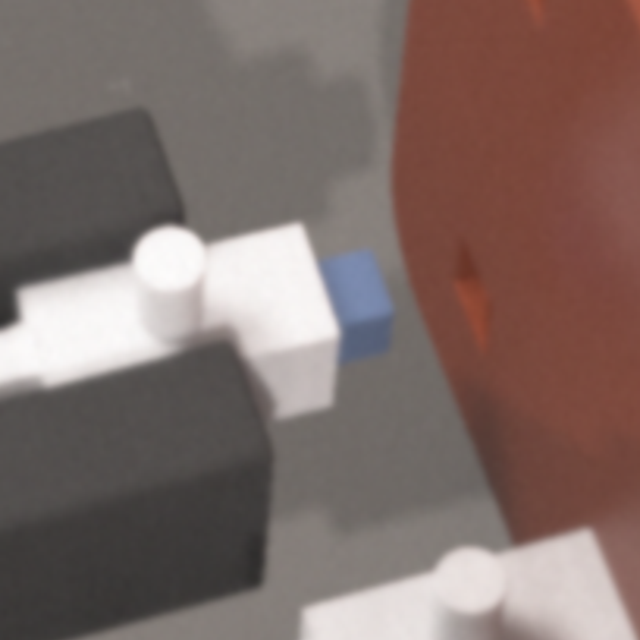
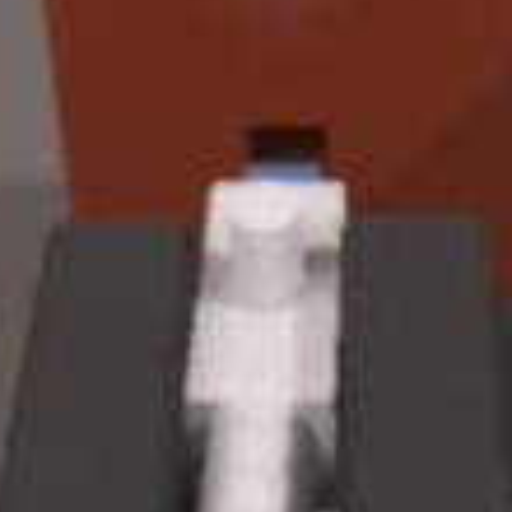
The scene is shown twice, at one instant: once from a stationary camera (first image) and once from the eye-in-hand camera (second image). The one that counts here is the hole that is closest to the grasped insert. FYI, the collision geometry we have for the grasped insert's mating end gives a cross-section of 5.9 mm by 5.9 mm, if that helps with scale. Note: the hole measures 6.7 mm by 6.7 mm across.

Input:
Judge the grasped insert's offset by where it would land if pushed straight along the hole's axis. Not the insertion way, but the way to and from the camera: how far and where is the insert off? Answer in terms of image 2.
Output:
3.0 mm too close to the camera
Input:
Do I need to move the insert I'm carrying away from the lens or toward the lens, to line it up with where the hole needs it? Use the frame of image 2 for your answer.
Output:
I need to move it away from the lens.
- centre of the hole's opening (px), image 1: [472, 294]
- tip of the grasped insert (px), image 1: [380, 300]
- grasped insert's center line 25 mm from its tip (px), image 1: [63, 375]
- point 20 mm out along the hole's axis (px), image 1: [226, 360]
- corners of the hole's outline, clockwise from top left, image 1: [461, 236], [491, 307], [483, 352], [454, 282]
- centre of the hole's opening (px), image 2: [287, 159]
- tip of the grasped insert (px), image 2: [284, 192]
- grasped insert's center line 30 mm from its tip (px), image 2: [259, 490]
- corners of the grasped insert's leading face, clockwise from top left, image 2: [246, 164], [319, 164], [321, 220], [249, 220]
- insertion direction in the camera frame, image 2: [-0.02, -0.48, 0.88]
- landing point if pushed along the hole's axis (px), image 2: [286, 131]
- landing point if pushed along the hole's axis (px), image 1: [476, 275]
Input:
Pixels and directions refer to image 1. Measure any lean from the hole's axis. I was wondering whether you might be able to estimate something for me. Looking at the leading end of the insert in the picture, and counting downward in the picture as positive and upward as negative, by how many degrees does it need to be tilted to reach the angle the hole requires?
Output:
-1.5°
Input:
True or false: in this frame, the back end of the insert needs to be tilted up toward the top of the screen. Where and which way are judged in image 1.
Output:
False
